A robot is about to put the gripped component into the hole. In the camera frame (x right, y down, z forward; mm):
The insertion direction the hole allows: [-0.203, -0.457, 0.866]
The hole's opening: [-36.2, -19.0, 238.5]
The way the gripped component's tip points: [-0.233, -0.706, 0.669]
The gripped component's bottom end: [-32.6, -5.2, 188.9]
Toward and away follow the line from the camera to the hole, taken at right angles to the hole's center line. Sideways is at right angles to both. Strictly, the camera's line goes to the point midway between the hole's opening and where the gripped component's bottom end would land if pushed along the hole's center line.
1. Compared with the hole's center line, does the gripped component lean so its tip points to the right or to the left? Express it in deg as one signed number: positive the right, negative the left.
-1
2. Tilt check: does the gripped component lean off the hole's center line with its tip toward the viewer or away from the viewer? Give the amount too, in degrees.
18 degrees toward
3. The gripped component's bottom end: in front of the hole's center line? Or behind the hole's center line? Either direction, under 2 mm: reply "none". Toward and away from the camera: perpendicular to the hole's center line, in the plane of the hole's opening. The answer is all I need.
In front
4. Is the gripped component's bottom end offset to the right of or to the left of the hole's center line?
Left
